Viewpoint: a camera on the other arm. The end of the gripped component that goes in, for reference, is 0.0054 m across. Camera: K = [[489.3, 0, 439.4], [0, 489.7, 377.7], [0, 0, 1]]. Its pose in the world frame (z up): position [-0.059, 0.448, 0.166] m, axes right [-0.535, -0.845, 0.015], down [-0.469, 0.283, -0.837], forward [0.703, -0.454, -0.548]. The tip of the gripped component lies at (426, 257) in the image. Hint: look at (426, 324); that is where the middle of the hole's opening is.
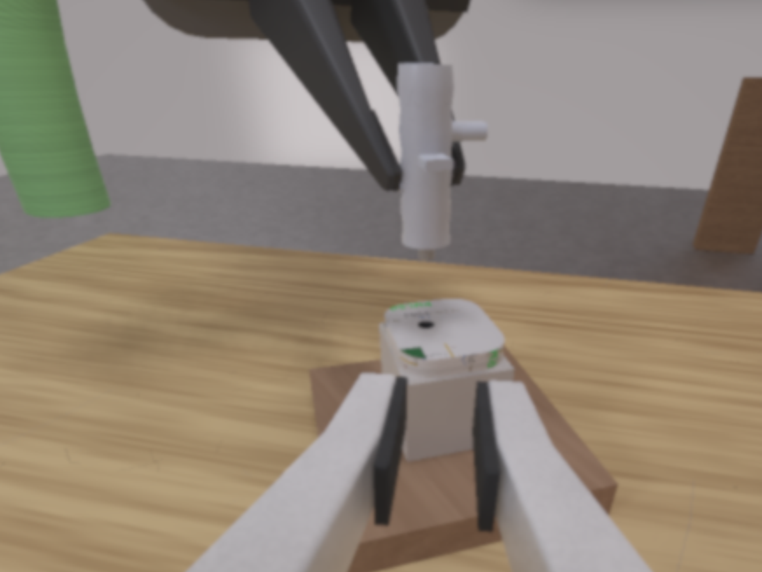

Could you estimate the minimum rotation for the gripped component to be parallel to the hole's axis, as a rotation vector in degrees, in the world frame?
[0, 0, 0]
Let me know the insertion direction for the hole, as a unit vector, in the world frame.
[0.00, 0.00, -1.00]
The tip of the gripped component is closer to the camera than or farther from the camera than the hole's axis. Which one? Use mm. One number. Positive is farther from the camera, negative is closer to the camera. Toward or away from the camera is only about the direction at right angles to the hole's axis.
0.0
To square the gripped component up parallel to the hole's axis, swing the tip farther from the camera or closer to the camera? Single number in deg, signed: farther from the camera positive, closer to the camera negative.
0
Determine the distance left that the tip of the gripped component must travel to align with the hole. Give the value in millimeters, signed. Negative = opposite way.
0.0
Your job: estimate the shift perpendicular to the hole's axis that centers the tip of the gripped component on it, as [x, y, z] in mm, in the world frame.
[0.0, 0.0, 0.0]
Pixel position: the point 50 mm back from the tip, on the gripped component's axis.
(425, 76)
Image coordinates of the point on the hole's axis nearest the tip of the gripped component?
(426, 257)
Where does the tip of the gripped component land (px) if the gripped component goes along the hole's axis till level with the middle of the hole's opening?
(426, 324)
